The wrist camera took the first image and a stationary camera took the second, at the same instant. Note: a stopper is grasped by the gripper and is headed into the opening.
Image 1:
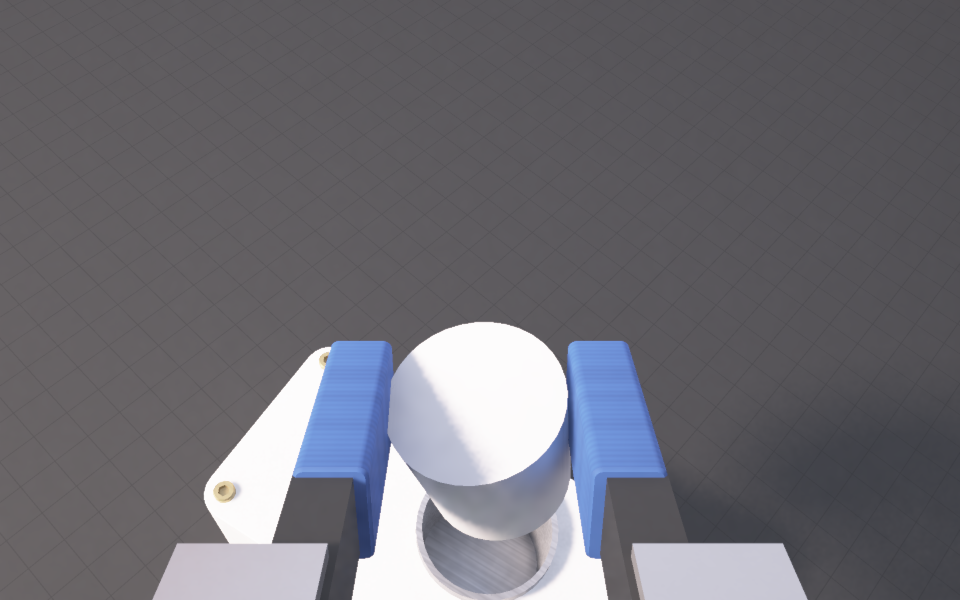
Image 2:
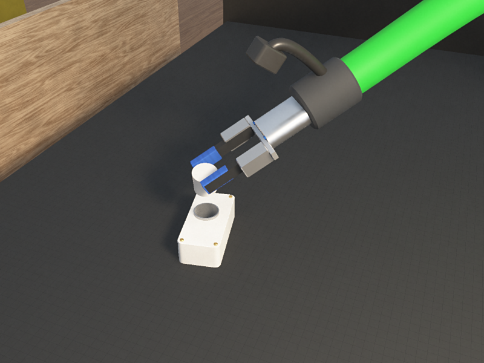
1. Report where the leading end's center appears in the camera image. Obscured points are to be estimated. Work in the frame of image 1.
(499, 471)
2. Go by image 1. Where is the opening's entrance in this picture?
(487, 526)
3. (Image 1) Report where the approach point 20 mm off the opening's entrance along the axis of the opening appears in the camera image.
(494, 497)
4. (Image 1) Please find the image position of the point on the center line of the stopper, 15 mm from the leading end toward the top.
(487, 437)
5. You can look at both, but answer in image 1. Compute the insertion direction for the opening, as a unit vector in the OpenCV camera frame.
[-0.07, 0.54, 0.84]
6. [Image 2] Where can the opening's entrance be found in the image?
(206, 210)
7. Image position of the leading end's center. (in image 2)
(205, 188)
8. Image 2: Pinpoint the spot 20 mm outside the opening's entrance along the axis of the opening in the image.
(205, 198)
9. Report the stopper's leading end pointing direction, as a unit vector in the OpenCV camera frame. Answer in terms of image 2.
[-0.04, 0.66, 0.75]
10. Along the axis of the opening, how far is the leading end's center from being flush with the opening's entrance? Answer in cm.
3.57 cm
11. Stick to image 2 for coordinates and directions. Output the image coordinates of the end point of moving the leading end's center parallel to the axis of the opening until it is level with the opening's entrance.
(206, 210)
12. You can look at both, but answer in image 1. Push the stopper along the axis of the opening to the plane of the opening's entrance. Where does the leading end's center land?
(486, 526)
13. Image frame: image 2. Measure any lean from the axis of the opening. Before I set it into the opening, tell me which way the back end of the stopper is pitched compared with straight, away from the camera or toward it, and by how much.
Toward the camera by 14°
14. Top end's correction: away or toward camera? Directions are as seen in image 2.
away
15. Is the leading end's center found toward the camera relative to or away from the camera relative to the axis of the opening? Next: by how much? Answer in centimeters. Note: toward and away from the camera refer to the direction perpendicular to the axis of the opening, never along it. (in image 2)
0.02 cm toward
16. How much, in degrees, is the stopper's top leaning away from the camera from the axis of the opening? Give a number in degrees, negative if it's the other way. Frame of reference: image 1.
0
